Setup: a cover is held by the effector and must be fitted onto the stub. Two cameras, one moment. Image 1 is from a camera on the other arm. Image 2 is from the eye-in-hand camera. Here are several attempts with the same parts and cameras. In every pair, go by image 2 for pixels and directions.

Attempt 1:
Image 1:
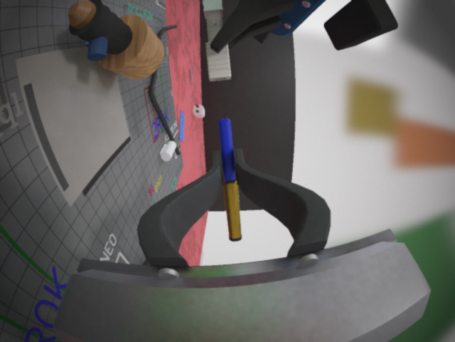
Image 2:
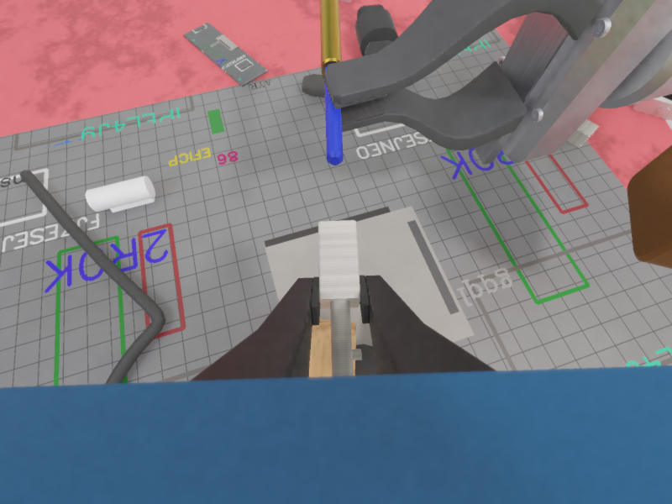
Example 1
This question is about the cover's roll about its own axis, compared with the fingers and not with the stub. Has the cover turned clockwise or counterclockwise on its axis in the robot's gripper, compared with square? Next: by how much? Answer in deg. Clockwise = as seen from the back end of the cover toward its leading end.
0°
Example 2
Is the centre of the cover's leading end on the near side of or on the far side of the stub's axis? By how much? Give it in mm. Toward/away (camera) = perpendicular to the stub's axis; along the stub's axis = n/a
0 mm
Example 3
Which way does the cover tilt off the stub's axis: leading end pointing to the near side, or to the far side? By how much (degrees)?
0°
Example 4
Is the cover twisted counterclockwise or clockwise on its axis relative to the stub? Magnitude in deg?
0°
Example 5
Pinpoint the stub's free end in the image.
[335, 161]
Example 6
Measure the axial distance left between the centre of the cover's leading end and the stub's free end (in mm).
23

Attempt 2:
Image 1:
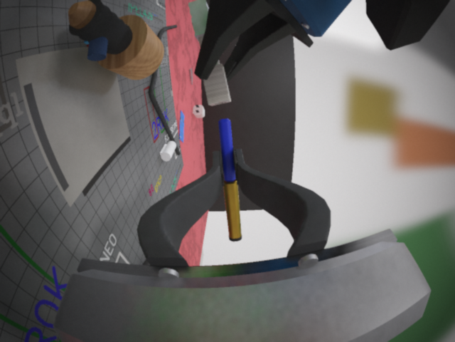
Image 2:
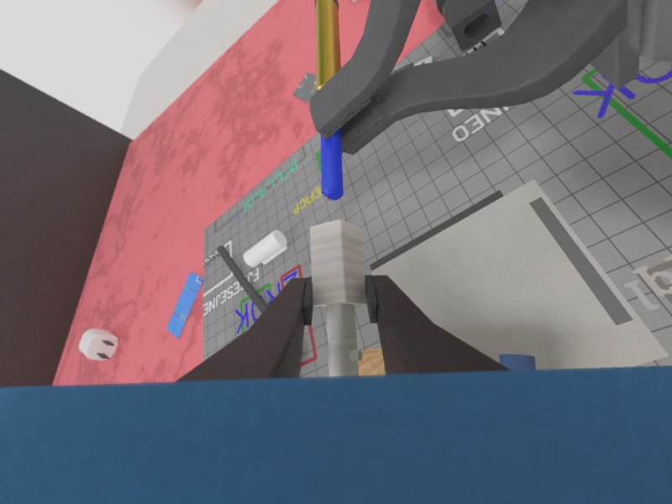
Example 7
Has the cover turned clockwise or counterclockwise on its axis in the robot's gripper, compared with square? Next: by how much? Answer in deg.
31° counterclockwise
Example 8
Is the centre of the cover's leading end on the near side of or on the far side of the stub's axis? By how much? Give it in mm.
1 mm to the far side
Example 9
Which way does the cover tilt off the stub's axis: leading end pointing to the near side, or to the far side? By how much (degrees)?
7° to the near side
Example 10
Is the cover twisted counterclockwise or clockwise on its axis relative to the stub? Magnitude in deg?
6° clockwise
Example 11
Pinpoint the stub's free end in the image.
[332, 197]
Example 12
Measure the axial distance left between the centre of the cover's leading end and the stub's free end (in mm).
9

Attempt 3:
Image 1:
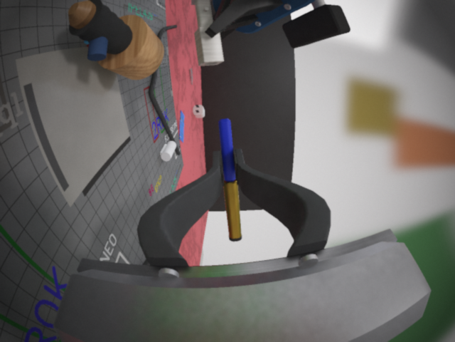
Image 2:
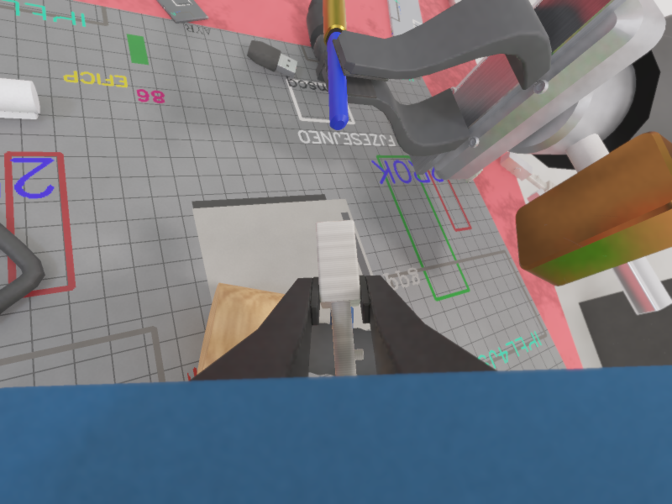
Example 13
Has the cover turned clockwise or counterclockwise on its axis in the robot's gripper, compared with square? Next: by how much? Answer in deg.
0°
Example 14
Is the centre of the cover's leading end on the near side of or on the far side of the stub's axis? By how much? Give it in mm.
4 mm to the far side
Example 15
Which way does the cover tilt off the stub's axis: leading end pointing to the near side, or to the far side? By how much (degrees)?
3° to the near side
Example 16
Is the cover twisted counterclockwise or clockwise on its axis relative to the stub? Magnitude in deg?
25° counterclockwise
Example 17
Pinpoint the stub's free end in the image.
[339, 125]
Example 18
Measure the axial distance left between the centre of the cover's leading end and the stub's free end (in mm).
33

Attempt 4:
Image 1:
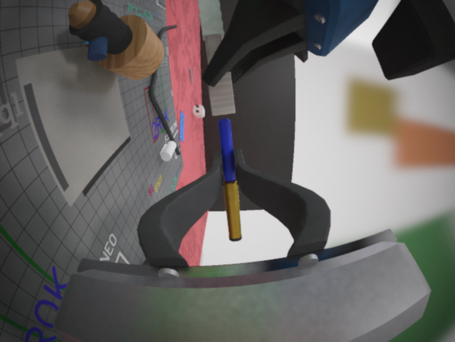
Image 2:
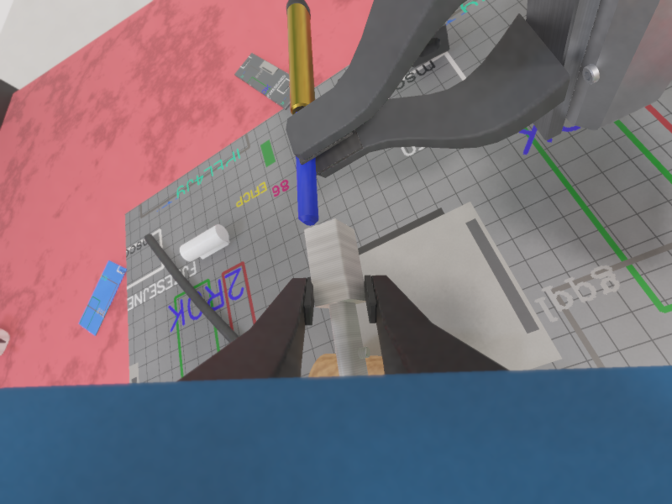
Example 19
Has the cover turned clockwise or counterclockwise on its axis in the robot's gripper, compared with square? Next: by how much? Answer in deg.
27° counterclockwise
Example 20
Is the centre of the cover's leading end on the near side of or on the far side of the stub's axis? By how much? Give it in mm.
3 mm to the near side
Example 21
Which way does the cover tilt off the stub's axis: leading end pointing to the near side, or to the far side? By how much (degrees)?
1° to the far side
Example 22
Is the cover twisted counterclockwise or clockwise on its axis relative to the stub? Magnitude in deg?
3° counterclockwise
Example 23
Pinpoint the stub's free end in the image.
[308, 223]
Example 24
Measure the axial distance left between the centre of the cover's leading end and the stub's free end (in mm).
3
